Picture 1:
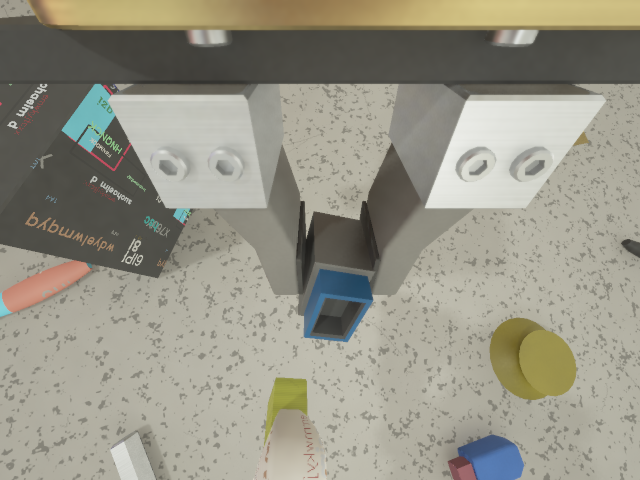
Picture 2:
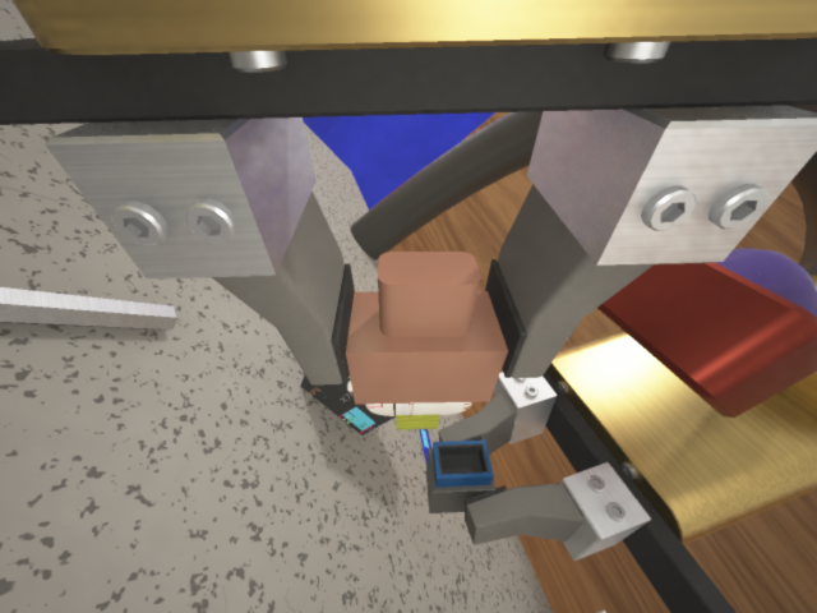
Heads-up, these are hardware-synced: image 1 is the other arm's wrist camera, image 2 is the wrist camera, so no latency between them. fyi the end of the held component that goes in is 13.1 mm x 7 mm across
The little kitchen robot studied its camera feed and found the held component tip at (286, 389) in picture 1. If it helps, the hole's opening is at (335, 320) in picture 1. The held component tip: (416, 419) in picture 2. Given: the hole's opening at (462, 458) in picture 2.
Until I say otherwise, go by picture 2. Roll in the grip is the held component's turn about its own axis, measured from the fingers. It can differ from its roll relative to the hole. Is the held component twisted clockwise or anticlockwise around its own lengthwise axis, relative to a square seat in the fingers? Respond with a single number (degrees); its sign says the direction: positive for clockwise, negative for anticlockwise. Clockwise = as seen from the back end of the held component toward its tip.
0
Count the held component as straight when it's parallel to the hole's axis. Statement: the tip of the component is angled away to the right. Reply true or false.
false
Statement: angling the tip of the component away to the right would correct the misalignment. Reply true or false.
true
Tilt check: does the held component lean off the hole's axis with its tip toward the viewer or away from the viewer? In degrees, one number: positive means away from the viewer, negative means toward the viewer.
1
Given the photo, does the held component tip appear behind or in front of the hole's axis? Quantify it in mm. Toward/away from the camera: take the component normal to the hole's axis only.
behind, 5.1 mm
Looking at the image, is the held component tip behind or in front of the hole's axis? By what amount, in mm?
behind, 5.1 mm
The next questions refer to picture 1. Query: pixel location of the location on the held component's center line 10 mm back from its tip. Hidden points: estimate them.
(284, 442)
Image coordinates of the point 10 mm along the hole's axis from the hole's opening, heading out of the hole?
(339, 362)
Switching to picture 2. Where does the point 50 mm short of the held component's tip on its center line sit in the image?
(425, 304)
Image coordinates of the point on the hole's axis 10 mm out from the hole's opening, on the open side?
(465, 444)
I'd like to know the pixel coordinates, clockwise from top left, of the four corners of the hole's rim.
(439, 447), (481, 445), (486, 470), (442, 472)
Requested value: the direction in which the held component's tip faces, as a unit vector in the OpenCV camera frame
[-0.01, 0.72, 0.69]
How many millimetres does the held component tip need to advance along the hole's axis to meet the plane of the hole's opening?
10.5 mm
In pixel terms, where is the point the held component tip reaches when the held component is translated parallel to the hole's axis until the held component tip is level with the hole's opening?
(416, 435)
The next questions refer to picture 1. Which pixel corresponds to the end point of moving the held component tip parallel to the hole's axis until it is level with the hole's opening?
(289, 347)
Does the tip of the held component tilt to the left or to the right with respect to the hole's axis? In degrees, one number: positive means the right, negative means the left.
-1
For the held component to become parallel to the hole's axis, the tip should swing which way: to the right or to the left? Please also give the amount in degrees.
right, 1 degree
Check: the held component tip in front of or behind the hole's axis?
behind
